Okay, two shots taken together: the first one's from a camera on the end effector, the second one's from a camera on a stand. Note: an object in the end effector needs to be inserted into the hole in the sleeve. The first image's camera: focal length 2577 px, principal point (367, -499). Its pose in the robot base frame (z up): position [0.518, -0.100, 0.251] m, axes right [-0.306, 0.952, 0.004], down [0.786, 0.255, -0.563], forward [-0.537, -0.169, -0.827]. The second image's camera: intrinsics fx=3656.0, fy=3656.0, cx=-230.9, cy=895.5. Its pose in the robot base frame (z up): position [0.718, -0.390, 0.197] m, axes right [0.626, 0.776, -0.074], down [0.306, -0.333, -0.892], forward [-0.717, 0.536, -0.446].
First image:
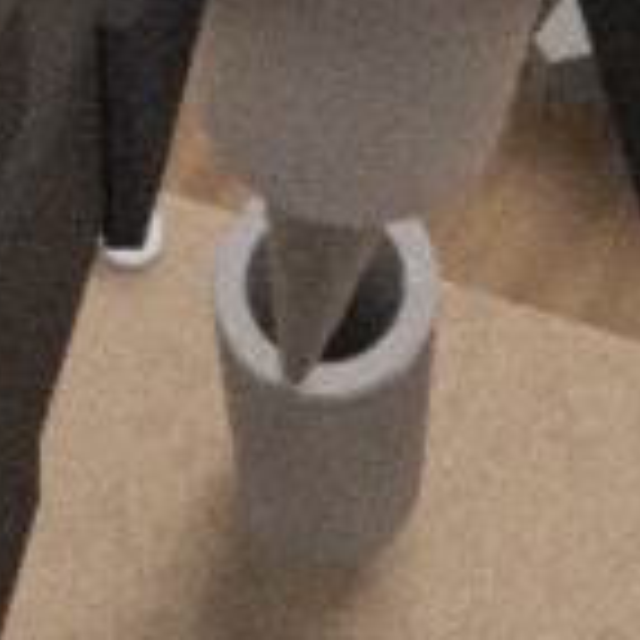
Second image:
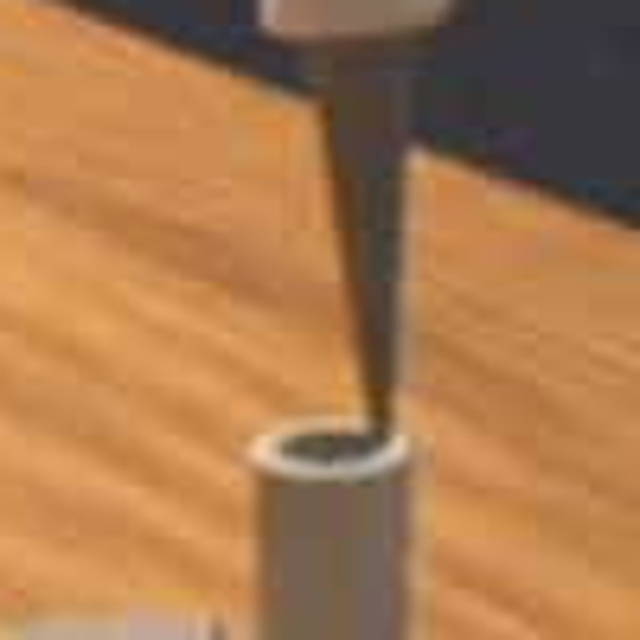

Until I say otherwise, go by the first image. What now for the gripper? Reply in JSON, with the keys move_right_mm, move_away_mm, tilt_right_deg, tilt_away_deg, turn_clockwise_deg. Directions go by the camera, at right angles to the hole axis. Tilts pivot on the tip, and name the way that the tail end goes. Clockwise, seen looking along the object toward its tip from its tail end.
{"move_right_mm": 2.4, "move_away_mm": 6.6, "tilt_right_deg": -6, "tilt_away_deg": -6, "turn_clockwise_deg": 0}
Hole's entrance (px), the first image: (325, 282)
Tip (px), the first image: (295, 368)
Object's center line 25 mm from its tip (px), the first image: (324, 217)
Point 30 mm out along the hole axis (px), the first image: (320, 135)
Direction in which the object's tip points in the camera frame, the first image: [-0.10, 0.64, 0.76]
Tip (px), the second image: (381, 444)
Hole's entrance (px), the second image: (330, 446)
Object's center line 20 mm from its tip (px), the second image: (370, 253)
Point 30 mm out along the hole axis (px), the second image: (329, 169)
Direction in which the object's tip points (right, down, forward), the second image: [0.11, 0.94, 0.32]
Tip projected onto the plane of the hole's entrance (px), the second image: (381, 460)
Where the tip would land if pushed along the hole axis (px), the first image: (295, 375)
